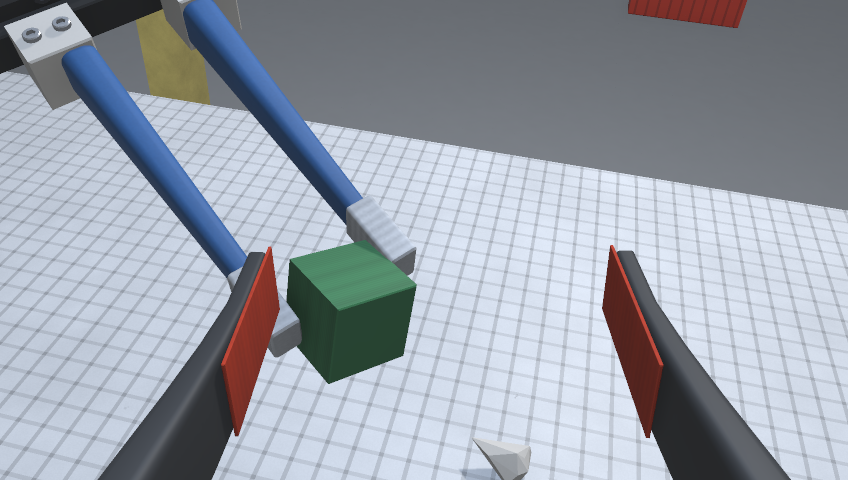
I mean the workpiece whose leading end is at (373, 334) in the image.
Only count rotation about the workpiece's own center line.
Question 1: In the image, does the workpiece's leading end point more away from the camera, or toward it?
Toward
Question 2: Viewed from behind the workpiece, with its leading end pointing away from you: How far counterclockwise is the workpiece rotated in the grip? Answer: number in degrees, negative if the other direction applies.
20
